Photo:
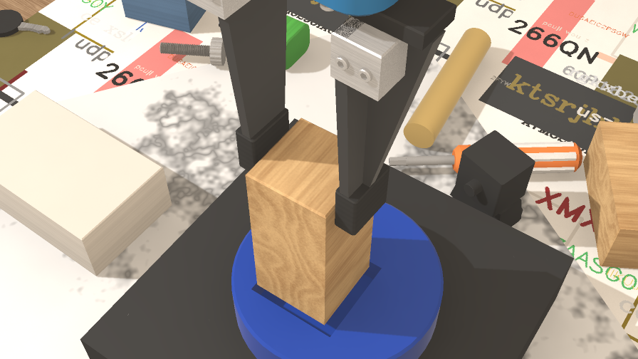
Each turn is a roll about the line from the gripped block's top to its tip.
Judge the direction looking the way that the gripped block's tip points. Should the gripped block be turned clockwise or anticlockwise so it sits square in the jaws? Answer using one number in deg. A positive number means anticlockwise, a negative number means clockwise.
-3

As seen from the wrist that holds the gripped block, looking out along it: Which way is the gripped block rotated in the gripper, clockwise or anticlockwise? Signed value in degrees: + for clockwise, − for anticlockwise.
-3

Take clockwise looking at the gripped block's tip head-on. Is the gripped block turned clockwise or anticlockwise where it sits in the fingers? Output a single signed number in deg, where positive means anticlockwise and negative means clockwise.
-3
